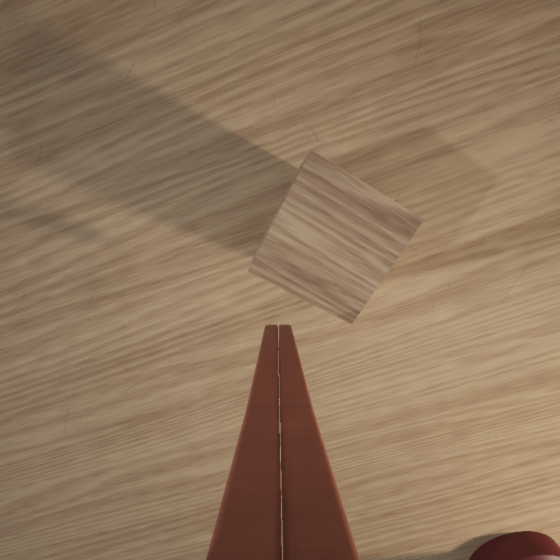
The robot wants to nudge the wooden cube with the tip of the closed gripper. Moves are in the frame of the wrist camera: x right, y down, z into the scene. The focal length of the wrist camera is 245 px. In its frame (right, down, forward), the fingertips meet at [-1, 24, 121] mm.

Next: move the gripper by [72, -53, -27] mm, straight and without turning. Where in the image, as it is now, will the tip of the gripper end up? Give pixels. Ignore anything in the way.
[464, 203]

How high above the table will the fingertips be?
52 mm

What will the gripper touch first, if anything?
The wooden cube

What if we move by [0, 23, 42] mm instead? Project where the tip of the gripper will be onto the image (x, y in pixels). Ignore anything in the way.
[278, 350]

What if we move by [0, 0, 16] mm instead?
[278, 322]

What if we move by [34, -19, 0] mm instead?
[347, 290]

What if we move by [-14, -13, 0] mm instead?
[250, 302]
